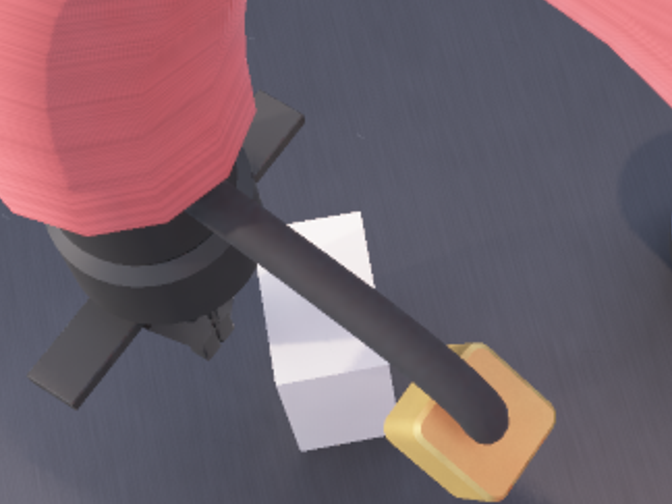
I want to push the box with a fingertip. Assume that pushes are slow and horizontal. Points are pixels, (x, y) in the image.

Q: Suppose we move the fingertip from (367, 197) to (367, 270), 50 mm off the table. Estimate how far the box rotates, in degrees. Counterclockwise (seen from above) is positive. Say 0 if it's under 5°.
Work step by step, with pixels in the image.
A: In the image, it goes mostly down.
The center of mass is at (329, 336). Projected to the push's height, it's at (325, 322).
The push's line passes right of the center of mass.
Pushing down, right of the center of mass, turns it clockwise.
Answer: -16
